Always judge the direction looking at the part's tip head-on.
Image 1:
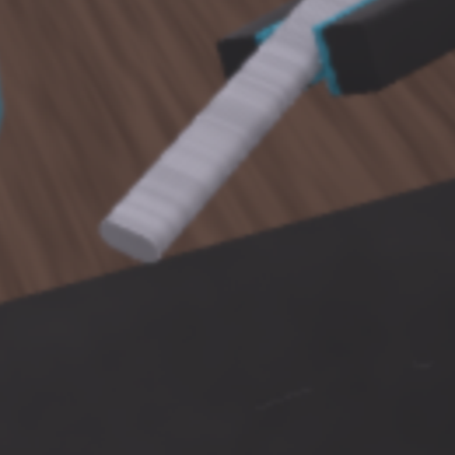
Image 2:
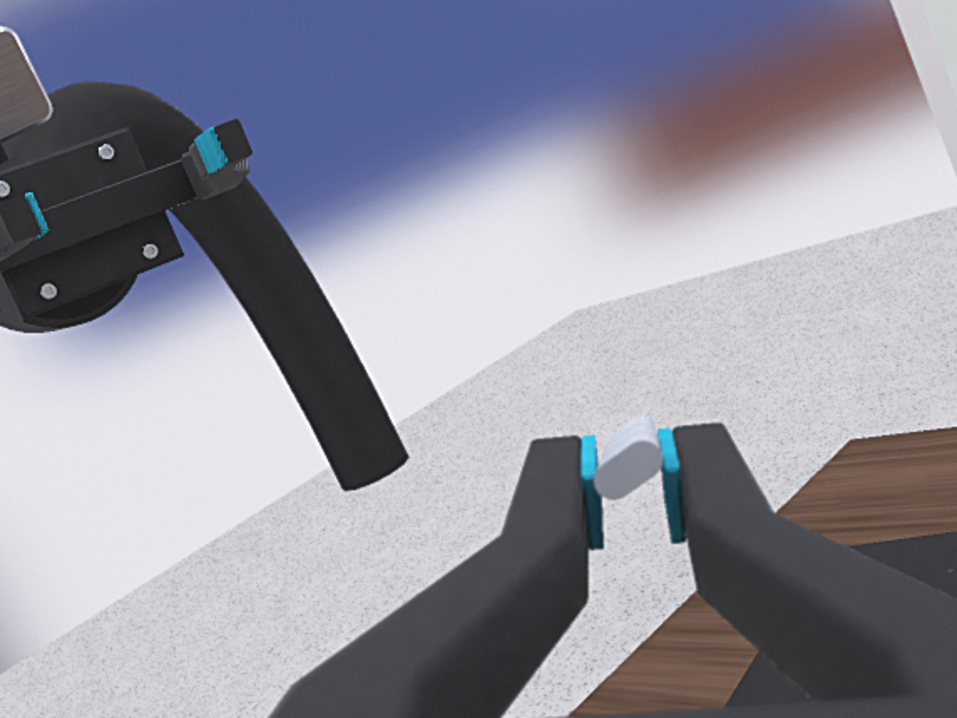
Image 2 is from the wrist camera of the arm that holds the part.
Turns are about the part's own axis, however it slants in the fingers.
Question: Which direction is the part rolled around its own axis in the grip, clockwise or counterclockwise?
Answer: Clockwise
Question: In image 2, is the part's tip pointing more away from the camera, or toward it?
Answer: Away
